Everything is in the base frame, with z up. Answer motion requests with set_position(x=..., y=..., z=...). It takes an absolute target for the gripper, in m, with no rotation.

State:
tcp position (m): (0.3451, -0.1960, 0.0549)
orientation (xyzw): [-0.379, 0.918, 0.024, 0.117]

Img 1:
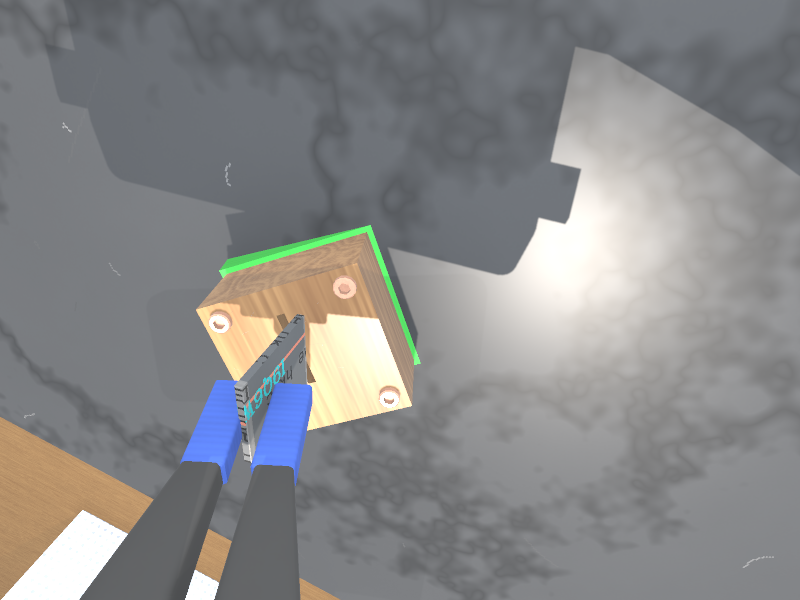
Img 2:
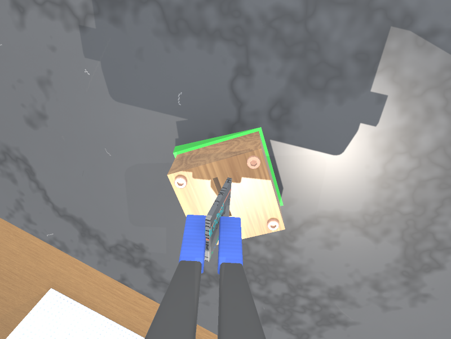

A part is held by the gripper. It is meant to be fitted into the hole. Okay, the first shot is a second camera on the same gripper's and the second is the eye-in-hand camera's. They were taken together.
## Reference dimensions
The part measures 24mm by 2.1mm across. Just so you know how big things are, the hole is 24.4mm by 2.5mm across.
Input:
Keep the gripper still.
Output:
set_position(x=0.3451, y=-0.1960, z=0.0549)

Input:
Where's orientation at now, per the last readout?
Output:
[-0.379, 0.918, 0.024, 0.117]
